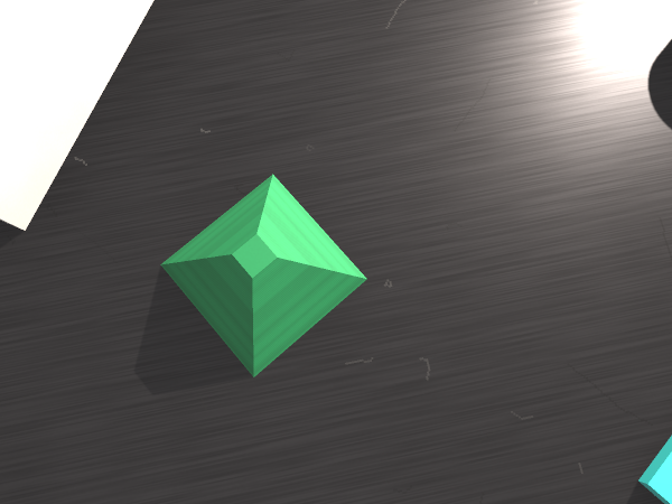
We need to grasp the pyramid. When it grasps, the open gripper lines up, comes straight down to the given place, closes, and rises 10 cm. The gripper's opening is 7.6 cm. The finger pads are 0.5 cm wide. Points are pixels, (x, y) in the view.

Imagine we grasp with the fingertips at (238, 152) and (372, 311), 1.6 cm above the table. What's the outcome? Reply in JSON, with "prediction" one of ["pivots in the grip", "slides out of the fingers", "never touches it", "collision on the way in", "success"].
{"prediction": "never touches it"}
